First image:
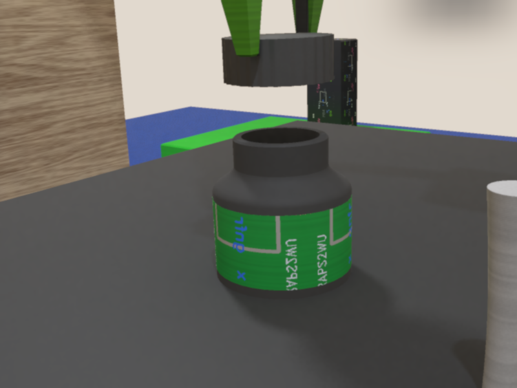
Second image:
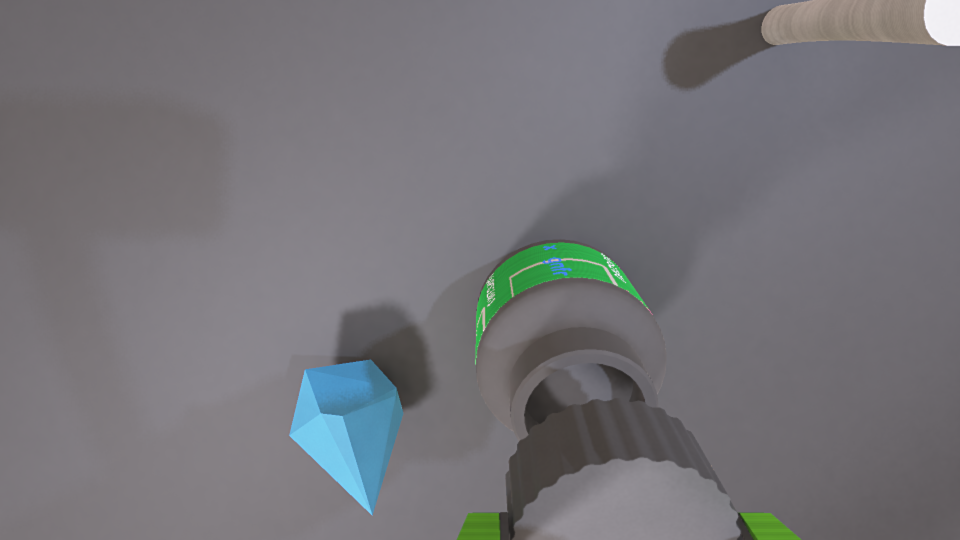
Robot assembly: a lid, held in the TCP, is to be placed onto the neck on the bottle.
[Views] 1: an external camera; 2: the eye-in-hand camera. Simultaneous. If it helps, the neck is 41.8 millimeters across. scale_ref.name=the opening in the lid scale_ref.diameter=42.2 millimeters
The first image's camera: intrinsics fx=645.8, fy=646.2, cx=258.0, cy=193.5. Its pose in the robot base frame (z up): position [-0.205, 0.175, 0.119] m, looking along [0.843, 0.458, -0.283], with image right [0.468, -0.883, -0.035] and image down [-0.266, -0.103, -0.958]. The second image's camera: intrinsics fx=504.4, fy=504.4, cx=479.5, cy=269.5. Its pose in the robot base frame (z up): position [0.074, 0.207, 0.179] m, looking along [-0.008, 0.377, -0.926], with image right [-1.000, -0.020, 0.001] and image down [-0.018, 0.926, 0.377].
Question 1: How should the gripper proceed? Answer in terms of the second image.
It's lined up and straight, so slide it straight on.
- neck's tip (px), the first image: (280, 135)
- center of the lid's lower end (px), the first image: (278, 80)
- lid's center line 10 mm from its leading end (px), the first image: (278, 56)
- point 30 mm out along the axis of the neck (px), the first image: (278, 65)
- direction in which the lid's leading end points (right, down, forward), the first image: [0.04, 0.96, 0.28]
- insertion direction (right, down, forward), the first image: [0.03, 0.96, 0.28]
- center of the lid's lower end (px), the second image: (603, 479)
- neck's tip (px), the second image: (584, 415)
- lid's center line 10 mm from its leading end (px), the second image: (613, 514)
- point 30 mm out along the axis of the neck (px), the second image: (610, 500)
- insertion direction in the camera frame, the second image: [0.00, -0.38, 0.93]
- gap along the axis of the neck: 24 mm
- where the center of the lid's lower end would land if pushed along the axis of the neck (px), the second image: (584, 415)
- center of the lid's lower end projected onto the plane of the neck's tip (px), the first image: (280, 135)
